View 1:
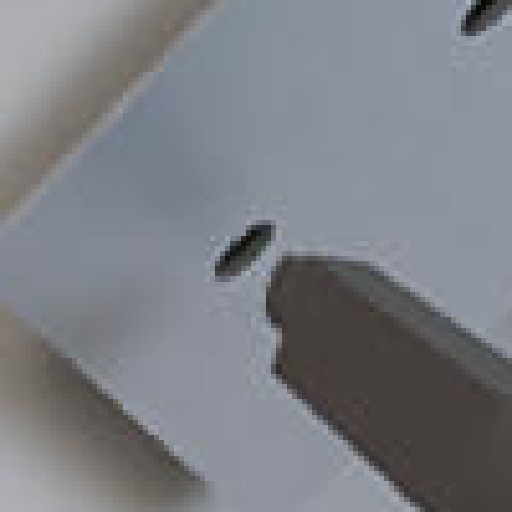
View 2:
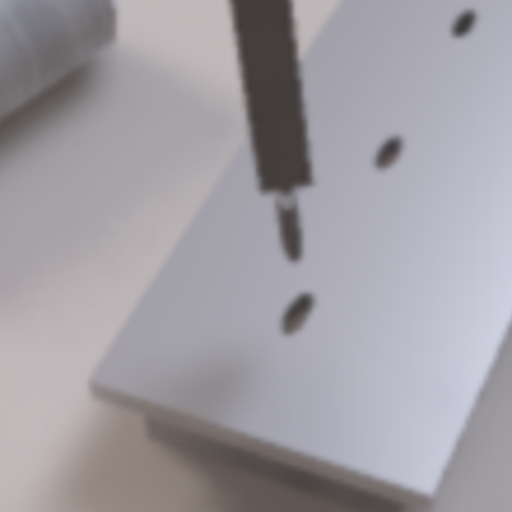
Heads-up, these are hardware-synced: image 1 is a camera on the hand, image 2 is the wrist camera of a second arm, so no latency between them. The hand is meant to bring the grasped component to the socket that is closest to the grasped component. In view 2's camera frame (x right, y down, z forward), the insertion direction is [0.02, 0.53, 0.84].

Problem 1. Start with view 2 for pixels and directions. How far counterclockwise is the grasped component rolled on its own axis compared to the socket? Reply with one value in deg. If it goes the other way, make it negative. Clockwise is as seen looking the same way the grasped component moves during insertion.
+31
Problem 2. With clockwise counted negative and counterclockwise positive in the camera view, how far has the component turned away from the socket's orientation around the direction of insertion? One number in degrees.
+31°
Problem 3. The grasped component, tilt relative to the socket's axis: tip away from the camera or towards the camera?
Towards
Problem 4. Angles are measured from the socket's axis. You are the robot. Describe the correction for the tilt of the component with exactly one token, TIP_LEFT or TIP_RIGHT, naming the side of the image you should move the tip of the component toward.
TIP_LEFT
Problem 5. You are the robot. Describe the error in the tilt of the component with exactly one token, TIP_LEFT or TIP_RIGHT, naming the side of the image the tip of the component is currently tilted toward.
TIP_RIGHT
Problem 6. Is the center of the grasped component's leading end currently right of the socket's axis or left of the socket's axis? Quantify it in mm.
0 mm
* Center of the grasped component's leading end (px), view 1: (280, 287)
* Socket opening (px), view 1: (244, 251)
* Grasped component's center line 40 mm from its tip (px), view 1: (491, 456)
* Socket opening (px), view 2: (297, 313)
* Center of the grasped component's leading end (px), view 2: (292, 243)
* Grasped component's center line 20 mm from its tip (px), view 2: (264, 41)
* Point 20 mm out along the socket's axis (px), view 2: (288, 140)
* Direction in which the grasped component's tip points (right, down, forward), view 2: [0.08, 0.58, 0.81]
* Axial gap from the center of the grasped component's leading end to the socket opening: 9 mm
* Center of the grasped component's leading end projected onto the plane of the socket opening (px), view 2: (295, 313)
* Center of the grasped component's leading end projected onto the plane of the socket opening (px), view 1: (242, 251)
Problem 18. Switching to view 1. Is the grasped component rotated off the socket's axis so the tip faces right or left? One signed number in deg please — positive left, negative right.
-2
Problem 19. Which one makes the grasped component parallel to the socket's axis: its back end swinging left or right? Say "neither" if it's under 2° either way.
Right
